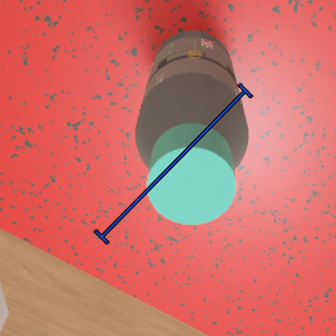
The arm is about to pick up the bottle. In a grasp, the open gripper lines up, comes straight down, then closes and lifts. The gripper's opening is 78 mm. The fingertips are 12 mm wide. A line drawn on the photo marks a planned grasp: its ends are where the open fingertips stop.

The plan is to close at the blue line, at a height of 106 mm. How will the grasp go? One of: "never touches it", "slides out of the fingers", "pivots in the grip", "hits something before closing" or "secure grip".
secure grip
